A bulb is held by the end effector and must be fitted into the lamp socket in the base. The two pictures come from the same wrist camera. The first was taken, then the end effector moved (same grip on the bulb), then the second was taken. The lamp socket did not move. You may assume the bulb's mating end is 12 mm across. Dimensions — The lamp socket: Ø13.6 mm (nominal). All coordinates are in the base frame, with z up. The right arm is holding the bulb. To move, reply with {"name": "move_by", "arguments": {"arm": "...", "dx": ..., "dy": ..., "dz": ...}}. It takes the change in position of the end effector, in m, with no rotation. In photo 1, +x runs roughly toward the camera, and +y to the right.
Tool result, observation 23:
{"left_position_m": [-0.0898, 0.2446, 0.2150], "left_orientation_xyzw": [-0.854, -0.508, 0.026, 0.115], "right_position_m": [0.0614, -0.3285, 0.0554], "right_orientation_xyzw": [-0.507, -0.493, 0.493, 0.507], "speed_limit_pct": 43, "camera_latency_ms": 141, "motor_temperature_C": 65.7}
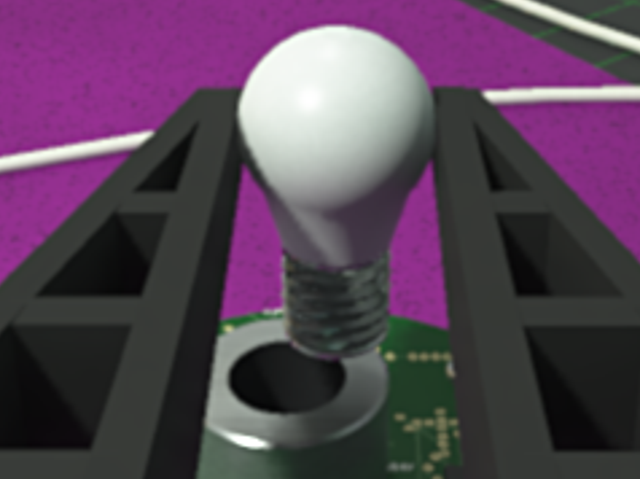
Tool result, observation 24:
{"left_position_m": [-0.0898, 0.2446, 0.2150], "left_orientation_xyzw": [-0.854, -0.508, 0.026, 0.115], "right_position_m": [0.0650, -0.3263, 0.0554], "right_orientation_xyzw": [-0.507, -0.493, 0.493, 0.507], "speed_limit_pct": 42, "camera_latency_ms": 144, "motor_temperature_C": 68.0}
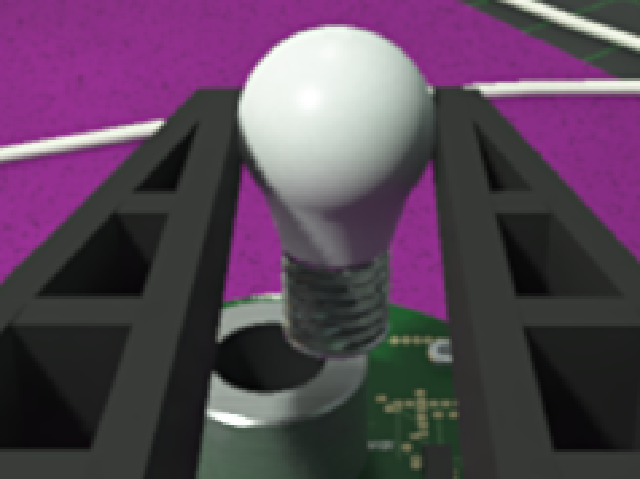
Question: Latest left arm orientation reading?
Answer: [-0.854, -0.508, 0.026, 0.115]

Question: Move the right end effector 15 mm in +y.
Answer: {"name": "move_by", "arguments": {"arm": "right", "dx": 0.0000, "dy": 0.0150, "dz": 0.0000}}

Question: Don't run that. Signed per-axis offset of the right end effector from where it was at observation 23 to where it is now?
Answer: [0.0036, 0.0022, 0.0000]
